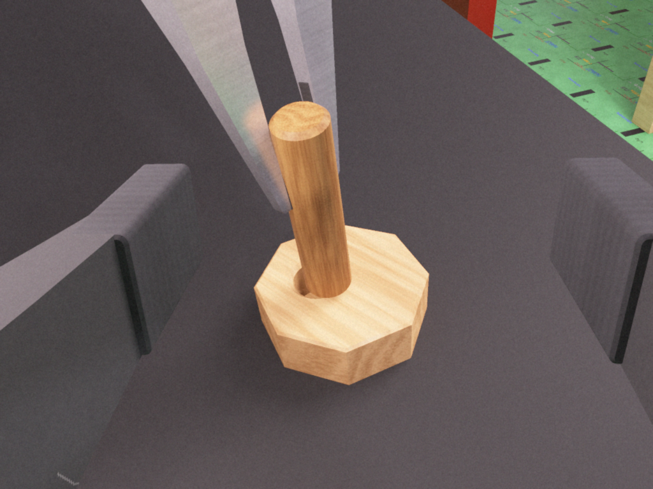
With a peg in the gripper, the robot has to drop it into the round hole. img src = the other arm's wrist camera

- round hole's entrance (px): (317, 276)
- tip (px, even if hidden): (328, 281)
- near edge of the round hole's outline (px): (319, 295)
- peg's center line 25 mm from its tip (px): (322, 245)
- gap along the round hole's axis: 1.0 mm
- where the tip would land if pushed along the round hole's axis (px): (329, 283)

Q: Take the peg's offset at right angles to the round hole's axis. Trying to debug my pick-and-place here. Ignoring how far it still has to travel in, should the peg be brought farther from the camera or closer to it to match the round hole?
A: Farther

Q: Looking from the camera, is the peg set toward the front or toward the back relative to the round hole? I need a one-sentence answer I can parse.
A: It is set toward the front.

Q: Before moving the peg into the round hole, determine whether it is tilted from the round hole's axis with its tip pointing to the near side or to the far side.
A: far side

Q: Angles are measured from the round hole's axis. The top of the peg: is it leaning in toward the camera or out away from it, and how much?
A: In toward the camera, 5 degrees

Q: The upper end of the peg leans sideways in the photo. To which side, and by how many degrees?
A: Left, 3°
